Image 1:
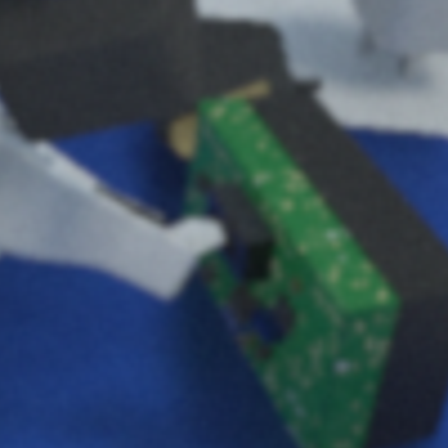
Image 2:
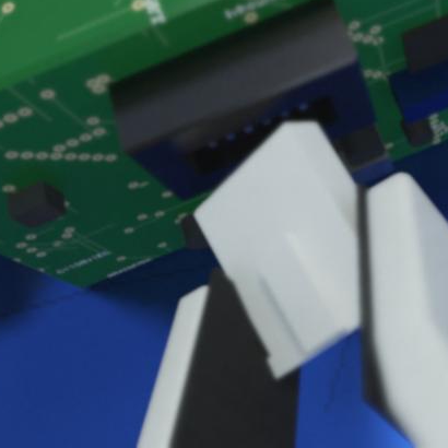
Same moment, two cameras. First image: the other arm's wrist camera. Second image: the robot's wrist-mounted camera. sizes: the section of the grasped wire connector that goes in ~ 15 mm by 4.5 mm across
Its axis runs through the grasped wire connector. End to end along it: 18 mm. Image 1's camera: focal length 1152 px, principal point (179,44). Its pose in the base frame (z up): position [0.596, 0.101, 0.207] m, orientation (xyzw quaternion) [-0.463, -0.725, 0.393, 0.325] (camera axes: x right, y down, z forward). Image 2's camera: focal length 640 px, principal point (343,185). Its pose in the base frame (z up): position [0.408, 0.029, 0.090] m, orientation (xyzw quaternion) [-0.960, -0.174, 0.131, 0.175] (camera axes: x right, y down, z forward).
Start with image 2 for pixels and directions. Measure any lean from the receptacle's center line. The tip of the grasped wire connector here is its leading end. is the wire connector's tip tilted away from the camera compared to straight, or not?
no

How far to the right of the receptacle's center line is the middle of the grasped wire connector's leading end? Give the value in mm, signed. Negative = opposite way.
-2

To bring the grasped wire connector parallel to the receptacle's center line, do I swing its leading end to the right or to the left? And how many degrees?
right, 12 degrees

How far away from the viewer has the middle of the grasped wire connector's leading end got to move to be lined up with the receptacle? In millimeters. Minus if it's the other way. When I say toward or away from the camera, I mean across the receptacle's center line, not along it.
0

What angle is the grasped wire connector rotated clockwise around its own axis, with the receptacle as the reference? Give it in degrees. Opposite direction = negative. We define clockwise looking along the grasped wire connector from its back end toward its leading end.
-32

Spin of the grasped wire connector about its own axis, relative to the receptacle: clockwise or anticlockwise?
anticlockwise

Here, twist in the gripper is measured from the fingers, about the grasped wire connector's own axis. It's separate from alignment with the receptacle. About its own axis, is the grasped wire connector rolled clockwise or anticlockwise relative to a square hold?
anticlockwise

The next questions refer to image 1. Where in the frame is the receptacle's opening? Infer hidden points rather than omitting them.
(222,234)

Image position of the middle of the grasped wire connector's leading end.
(208,229)

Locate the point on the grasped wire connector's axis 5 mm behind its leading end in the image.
(190,237)

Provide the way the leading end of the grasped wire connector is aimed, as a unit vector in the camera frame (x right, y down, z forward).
[0.86, -0.34, 0.39]

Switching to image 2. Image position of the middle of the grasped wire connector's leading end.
(251,167)

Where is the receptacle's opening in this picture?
(261,137)

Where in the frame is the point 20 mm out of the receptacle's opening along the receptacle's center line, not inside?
(324,324)

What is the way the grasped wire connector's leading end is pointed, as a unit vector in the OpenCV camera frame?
[-0.51, -0.83, 0.24]

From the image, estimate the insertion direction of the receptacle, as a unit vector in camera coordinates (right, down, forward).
[-0.33, -0.84, 0.42]

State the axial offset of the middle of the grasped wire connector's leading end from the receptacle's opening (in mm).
3 mm

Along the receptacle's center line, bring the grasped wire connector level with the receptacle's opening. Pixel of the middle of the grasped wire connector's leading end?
(243,141)

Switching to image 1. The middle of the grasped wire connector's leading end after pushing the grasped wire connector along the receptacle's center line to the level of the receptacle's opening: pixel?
(220,227)

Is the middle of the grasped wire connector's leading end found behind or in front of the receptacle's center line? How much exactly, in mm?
behind, 1 mm

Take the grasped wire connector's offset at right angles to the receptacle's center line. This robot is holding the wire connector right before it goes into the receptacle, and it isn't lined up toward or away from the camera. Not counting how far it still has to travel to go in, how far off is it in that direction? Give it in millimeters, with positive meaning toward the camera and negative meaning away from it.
-1 mm
